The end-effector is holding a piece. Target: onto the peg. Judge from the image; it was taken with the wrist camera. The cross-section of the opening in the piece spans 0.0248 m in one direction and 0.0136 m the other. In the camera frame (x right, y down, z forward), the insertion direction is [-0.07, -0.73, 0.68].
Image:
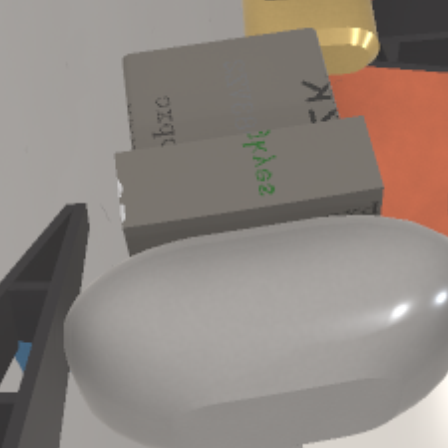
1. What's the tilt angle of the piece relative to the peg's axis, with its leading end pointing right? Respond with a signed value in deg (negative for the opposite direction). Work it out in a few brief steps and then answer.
Leading end at (222, 80)
50 mm back along its center line: (273, 347)
If it were straight, that would be at (238, 349)
The difference has a component of 35.4 px right
At about 7.04 px/mm, that's 35.4 / 7.04 = 5.0 mm
Its tail end leans asin(5.0 / 50) = 6° that way, so its leading end points left
Answer: -6
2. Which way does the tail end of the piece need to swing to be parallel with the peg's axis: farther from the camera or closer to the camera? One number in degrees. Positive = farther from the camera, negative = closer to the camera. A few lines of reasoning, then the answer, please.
Leading end at (222, 80)
50 mm back along its center line: (273, 347)
If it were straight, that would be at (238, 349)
The difference has a component of 1.9 px farther from the camera
At about 2.97 px/mm, that's 1.9 / 2.97 = 0.6 mm
Its tail end leans asin(0.6 / 50) = 1° that way, so its leading end points closer to the camera
Answer: -1
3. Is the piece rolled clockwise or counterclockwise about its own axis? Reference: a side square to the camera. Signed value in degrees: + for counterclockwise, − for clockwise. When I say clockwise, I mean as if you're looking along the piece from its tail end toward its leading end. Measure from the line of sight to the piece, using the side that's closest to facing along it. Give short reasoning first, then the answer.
Across its leading end, its midline runs from (128, 94) to (315, 66)
Square to the camera, that would run from (129, 97) to (315, 62)
So it's rolled about 4° clockwise
Answer: -4
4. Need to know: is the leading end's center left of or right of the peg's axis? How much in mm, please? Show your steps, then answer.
Leading end at (222, 80), peg at (314, 61)
Gap along the axis ≈ 1.8 mm
Pushed straight on, it lands at (222, 72)
Its miss has a component of 92.9 px left
Scale that way ≈ 5.88 px/mm
Offset = 92.9 / 5.88 = 15.8 mm
Answer: left, 15.8 mm
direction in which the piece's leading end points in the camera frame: [-0.17, -0.73, 0.66]
